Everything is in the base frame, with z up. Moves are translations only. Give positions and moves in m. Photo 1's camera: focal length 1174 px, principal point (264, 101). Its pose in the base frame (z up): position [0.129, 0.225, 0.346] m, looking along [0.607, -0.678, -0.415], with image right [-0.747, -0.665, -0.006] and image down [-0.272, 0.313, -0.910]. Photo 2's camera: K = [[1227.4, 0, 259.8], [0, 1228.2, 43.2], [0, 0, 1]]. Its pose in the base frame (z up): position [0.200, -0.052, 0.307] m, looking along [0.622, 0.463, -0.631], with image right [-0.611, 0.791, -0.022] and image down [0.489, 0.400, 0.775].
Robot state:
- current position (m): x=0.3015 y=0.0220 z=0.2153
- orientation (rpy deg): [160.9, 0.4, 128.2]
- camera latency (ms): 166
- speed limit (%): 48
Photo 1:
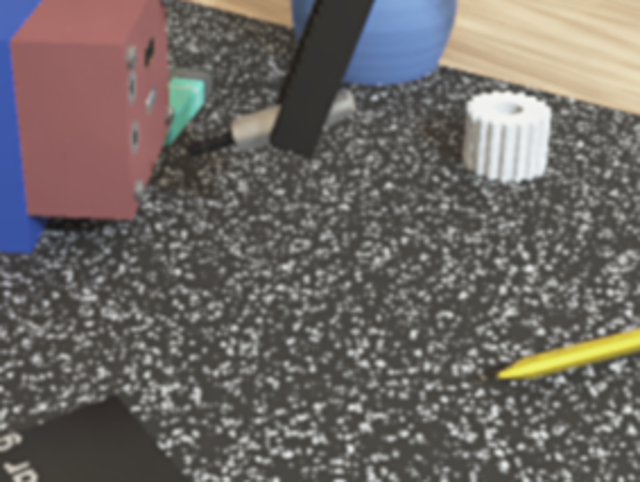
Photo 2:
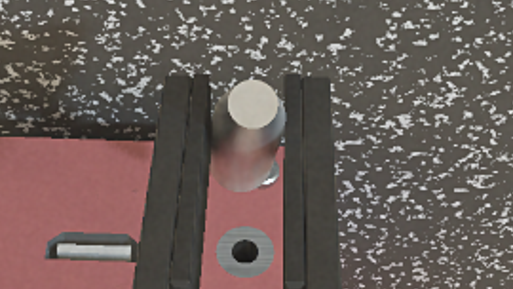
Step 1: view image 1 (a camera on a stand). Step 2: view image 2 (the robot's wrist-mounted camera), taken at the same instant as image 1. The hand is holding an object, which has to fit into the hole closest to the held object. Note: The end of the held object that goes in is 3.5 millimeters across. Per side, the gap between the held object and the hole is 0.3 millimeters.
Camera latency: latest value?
166 ms

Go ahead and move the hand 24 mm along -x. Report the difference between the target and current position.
x=-0.0240 y=0.0000 z=0.0000
